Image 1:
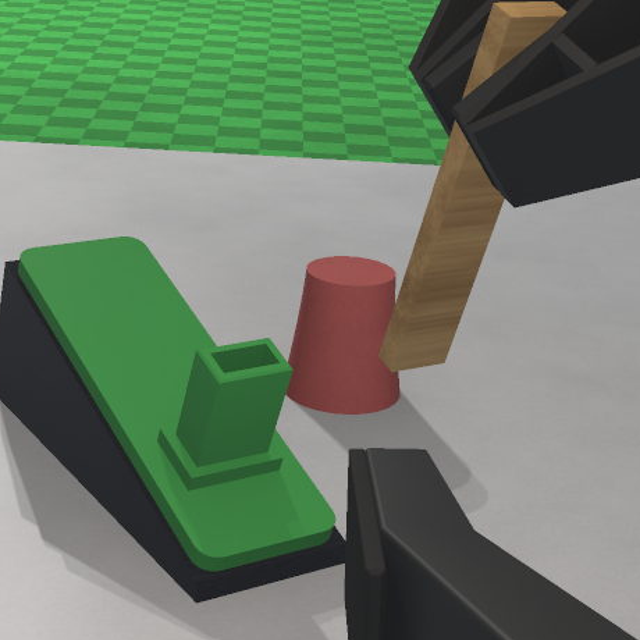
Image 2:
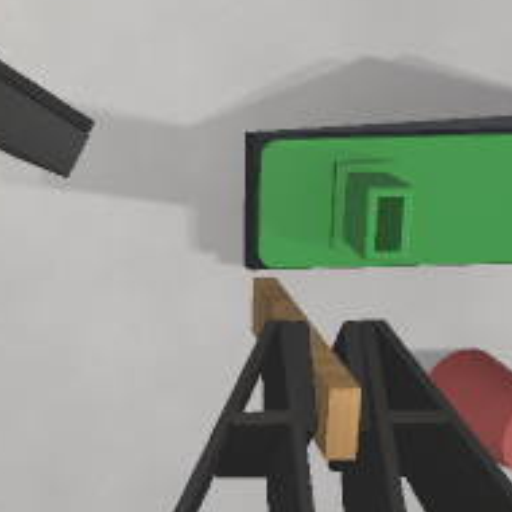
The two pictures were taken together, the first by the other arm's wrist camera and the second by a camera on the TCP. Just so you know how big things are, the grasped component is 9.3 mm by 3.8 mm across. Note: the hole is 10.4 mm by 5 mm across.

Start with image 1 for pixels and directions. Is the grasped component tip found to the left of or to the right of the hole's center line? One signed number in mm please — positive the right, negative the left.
24.2
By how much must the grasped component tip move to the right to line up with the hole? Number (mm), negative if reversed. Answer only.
-24.2
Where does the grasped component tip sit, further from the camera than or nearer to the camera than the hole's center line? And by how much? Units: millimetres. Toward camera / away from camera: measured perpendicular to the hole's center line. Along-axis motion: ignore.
13.7 mm nearer
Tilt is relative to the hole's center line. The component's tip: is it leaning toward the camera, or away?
toward
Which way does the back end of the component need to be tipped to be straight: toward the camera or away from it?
The back end needs to be tipped toward the camera.
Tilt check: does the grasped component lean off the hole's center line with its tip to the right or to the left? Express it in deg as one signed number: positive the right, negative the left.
1
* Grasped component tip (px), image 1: x=411, y=359
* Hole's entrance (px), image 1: x=245, y=358
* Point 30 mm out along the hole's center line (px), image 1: x=287, y=204
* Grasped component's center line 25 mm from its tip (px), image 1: x=462, y=213
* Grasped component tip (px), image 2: x=263, y=303
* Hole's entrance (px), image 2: x=389, y=224
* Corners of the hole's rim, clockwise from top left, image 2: x=377, y=197, x=404, y=196, x=400, y=251, x=374, y=252
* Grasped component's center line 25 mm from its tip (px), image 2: x=293, y=349
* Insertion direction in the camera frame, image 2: [-0.02, -0.34, 0.94]
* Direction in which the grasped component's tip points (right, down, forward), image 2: [-0.06, -0.34, 0.94]
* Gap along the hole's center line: 20.0 mm
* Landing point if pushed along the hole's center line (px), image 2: x=248, y=275
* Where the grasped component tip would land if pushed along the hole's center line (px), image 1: x=374, y=457
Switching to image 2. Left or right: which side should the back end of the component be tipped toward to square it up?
Left
